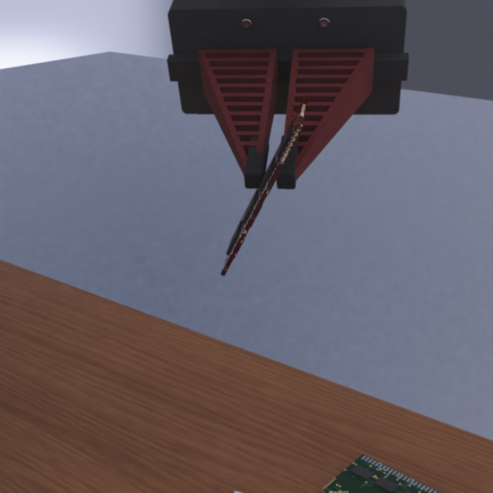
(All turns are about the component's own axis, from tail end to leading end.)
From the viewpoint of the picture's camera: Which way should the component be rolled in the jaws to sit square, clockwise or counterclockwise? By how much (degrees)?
27.2° counterclockwise
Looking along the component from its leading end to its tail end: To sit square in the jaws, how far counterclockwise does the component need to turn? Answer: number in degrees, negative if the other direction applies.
27.2
